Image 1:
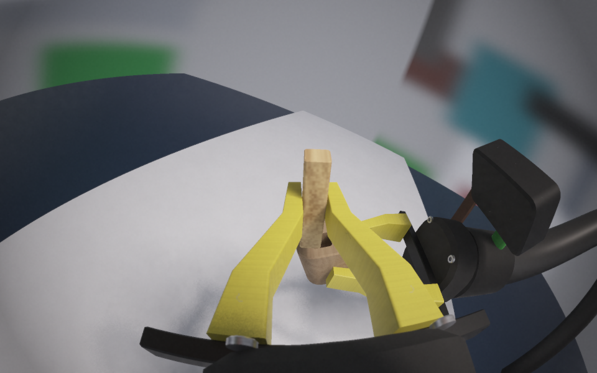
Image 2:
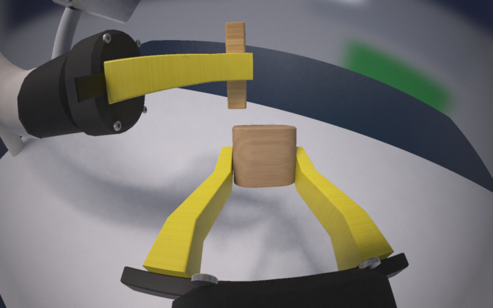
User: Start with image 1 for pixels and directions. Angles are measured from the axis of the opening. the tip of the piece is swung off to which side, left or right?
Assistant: left
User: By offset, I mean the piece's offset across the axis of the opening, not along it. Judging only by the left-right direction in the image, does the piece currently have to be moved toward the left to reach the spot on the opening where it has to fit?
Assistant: No
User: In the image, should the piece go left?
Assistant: No
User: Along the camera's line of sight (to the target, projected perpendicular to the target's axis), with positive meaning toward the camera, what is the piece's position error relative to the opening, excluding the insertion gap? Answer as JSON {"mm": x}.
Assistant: {"mm": 7}
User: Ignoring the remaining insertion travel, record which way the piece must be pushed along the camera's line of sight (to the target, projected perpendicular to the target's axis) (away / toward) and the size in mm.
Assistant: Away, 7 mm
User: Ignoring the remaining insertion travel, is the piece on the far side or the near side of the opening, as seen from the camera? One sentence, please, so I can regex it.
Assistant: It is on the near side.
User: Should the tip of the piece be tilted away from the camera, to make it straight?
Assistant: No
